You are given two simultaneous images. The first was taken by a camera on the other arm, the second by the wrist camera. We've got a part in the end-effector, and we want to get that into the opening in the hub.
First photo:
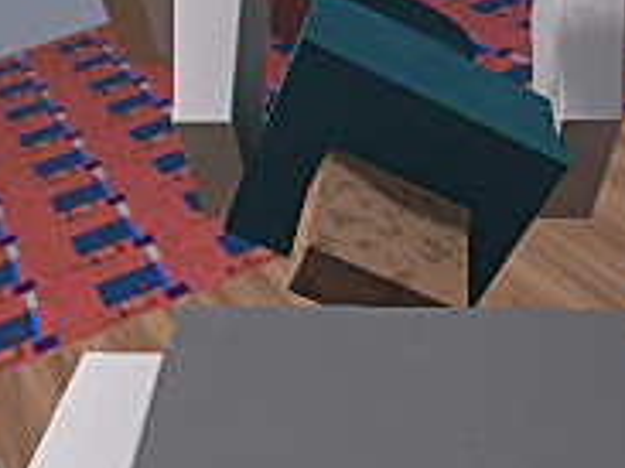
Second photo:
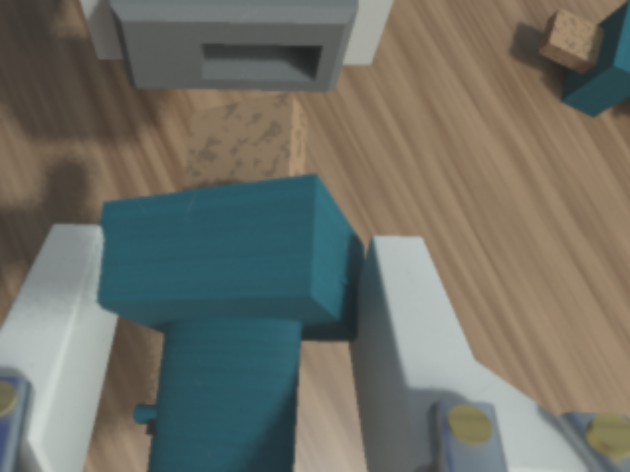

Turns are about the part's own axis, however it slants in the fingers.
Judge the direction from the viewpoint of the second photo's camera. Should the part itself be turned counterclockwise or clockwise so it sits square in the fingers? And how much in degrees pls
Clockwise, 26°

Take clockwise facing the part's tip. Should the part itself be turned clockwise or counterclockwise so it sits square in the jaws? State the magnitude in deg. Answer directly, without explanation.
Counterclockwise, 26°

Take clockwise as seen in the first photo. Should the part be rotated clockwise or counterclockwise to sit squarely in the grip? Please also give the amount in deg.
Counterclockwise, 26°

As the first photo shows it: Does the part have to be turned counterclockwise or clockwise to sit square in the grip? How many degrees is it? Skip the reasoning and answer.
Counterclockwise, 26°

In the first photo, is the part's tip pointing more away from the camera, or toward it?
Toward
